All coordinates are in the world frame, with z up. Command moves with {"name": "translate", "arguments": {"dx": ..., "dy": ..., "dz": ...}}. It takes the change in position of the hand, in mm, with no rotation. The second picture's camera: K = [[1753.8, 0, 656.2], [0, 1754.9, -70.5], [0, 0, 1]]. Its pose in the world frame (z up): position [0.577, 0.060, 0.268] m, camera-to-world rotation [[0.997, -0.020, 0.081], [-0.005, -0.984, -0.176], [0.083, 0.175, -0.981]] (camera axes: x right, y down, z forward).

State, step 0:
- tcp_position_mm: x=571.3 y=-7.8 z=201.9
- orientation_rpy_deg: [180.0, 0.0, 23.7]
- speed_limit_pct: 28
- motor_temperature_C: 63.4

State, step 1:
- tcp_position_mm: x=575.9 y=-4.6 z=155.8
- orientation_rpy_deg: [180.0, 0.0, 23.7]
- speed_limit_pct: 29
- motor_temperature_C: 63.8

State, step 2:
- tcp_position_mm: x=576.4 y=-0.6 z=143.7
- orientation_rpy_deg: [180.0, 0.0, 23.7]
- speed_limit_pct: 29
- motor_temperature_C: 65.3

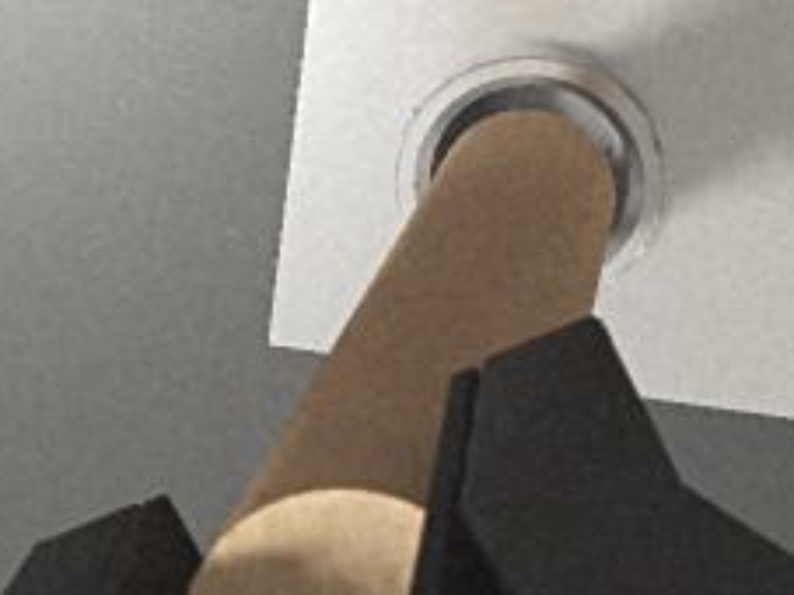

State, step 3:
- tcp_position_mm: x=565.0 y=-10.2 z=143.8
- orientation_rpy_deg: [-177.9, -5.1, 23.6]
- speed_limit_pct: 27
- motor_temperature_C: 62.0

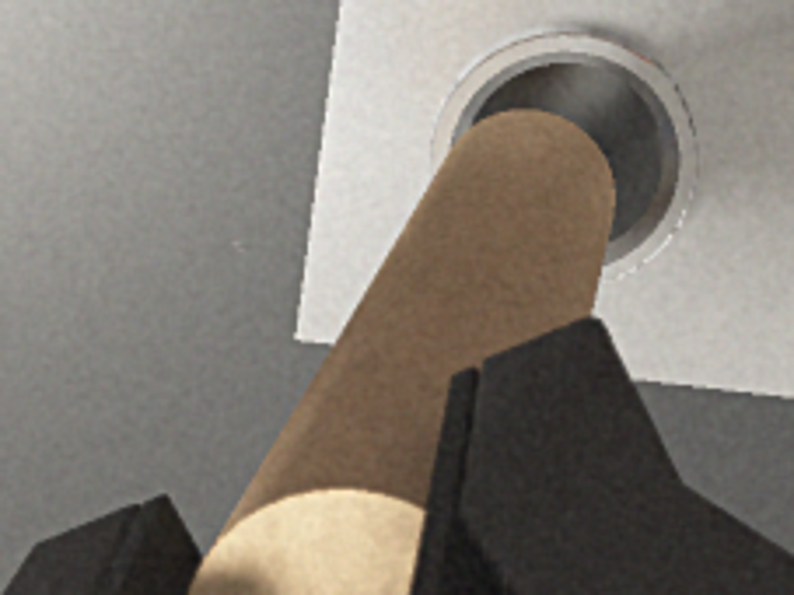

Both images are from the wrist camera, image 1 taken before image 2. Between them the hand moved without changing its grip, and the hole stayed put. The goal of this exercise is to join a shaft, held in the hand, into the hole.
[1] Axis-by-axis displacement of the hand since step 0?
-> x=-6.3 y=-2.4 z=-58.1
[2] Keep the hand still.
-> {"name": "translate", "arguments": {"dx": 0.0, "dy": 0.0, "dz": 0.0}}
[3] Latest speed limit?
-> 27%
